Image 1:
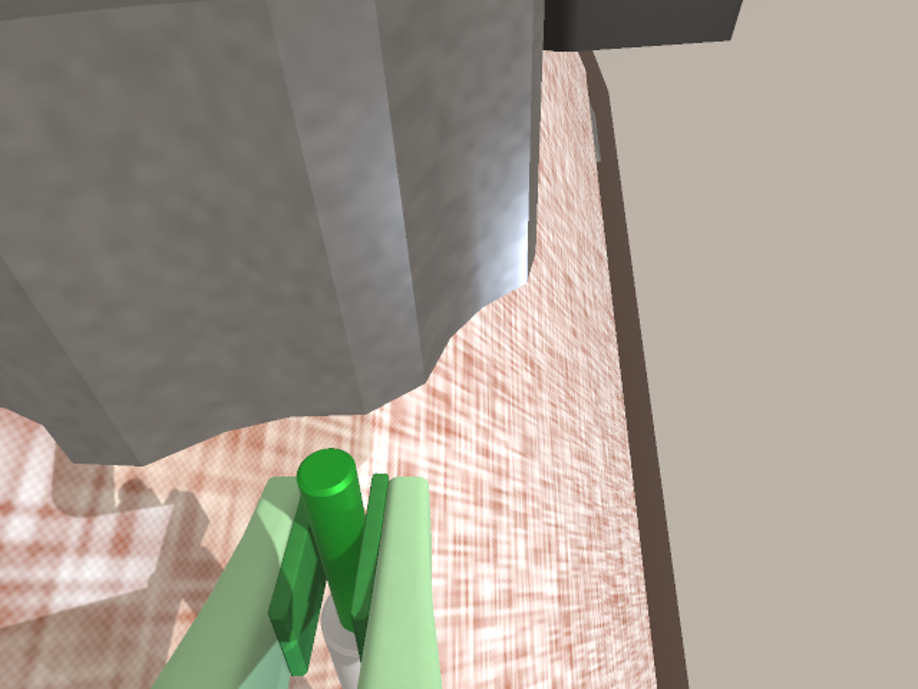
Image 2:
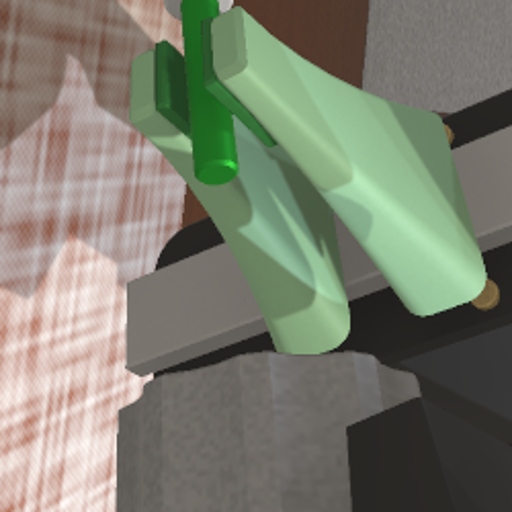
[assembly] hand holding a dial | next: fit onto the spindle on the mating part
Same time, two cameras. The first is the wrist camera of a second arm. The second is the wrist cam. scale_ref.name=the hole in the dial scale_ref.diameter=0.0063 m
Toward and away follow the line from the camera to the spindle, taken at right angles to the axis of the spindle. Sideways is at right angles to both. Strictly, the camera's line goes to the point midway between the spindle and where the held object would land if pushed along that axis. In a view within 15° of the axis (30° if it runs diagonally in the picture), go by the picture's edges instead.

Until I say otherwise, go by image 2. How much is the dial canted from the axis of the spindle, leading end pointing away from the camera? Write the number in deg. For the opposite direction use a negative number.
-2
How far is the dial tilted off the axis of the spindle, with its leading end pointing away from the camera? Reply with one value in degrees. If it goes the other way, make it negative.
-2
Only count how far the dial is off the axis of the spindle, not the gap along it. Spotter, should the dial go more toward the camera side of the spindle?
Yes
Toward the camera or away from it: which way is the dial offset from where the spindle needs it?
Away
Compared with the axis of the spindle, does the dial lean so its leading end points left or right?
Right
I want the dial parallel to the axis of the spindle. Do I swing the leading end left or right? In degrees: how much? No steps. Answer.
2 degrees left
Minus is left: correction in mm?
-3.2 mm
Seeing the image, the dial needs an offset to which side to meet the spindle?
The left
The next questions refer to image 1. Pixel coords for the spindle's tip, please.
[325, 468]
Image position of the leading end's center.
[261, 244]
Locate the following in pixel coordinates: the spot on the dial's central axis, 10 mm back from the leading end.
[207, 76]
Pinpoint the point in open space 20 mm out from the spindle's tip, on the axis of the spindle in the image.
[286, 309]
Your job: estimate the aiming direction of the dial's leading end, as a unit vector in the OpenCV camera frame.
[0.06, 0.77, 0.64]
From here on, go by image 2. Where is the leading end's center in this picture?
[269, 402]
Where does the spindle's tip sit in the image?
[217, 175]
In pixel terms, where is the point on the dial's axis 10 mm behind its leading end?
[277, 499]
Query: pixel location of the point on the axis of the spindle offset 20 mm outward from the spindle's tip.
[232, 321]
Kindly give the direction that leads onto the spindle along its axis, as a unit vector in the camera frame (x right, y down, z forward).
[-0.13, -0.74, 0.66]
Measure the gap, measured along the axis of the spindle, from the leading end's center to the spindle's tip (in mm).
28.6
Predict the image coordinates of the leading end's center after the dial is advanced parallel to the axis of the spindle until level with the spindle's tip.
[242, 185]
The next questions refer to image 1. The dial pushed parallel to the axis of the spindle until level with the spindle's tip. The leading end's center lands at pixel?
[329, 507]
